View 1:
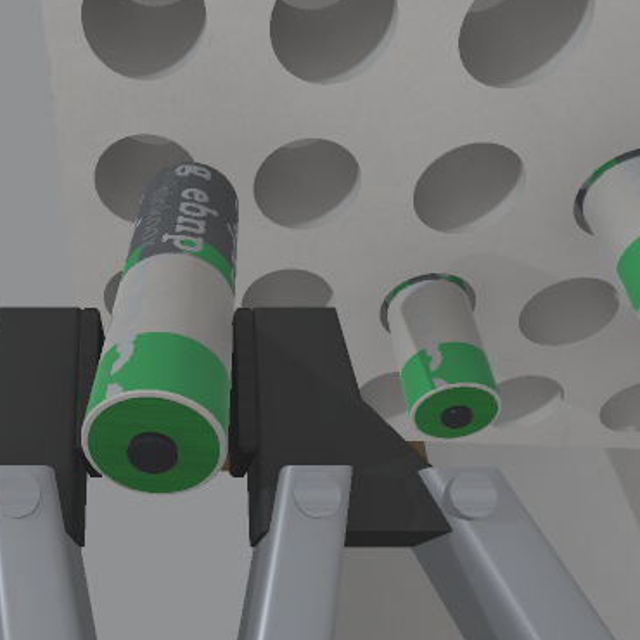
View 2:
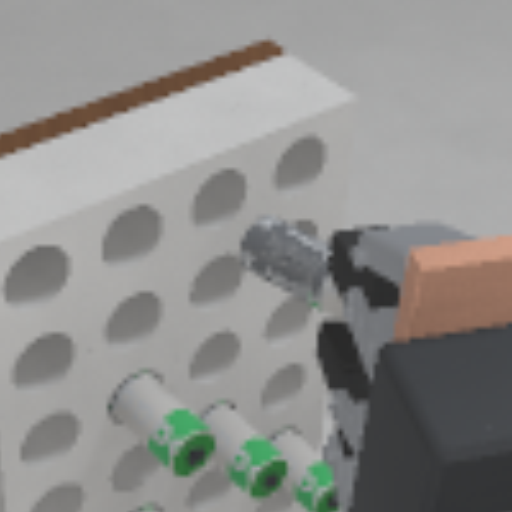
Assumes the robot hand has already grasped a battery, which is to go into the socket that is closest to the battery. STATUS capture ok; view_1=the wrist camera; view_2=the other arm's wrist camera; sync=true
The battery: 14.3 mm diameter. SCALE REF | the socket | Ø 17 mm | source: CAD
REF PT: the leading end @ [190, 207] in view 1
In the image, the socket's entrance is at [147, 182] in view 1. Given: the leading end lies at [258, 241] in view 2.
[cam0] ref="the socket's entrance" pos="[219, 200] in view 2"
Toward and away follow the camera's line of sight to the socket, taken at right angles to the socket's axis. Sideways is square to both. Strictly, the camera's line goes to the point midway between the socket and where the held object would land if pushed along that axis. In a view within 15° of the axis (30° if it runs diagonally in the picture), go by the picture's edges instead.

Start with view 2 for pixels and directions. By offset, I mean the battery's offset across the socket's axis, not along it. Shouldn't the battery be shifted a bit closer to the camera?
Yes
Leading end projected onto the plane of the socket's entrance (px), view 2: [229, 219]
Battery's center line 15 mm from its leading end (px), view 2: [305, 266]
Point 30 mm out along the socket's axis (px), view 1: [133, 310]
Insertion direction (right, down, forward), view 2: [-0.63, -0.52, 0.58]
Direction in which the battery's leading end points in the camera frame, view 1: [0.09, -0.64, 0.76]
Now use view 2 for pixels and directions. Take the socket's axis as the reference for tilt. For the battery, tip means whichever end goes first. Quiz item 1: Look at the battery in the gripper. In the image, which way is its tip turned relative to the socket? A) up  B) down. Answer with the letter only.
B
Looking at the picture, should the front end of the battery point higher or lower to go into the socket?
higher
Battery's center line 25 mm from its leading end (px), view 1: [175, 302]
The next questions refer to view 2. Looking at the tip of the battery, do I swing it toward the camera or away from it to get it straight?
Away
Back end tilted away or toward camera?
away
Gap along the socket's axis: 11 mm
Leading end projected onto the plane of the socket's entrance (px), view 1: [191, 164]
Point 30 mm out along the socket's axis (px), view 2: [300, 263]
